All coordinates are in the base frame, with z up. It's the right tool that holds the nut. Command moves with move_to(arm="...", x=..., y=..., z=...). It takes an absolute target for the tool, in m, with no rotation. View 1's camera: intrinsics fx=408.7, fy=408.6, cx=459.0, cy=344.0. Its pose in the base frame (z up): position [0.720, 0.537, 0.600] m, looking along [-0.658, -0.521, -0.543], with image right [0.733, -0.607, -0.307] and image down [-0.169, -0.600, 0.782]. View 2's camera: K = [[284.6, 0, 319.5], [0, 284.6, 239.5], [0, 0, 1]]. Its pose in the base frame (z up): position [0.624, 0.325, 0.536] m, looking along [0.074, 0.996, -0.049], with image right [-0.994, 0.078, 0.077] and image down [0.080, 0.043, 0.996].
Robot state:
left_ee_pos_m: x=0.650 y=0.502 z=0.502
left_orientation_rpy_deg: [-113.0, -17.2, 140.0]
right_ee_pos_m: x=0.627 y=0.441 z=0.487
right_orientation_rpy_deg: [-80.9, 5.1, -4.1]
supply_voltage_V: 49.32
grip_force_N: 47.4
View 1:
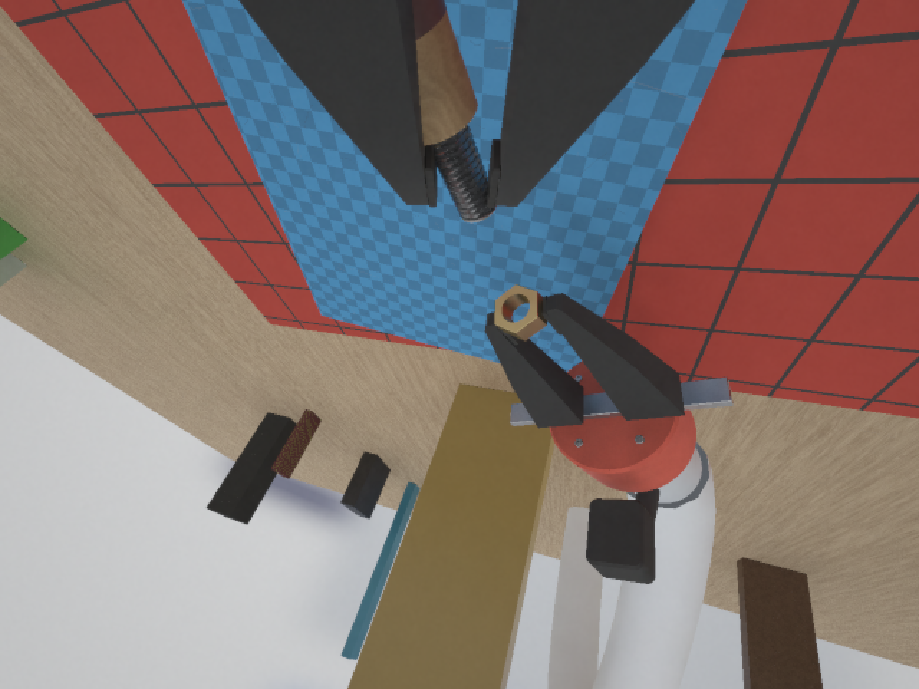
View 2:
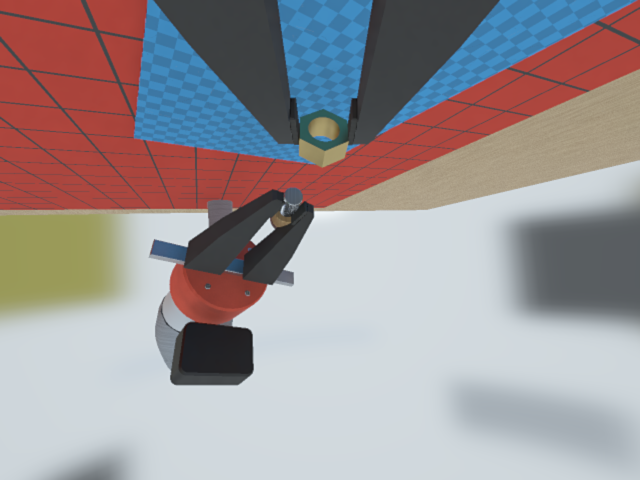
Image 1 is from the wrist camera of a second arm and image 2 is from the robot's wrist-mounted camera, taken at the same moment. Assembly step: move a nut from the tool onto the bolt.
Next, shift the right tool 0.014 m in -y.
move_to(arm="right", x=0.627, y=0.427, z=0.487)
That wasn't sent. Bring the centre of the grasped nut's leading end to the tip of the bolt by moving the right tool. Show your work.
Now at x=0.627 y=0.441 z=0.487
Move by x=0.021 y=0.049 z=0.010
x: 0.627 + 0.021 = 0.648
y: 0.441 + 0.049 = 0.490
z: 0.487 + 0.010 = 0.497
Answer: move_to(arm="right", x=0.648, y=0.490, z=0.497)
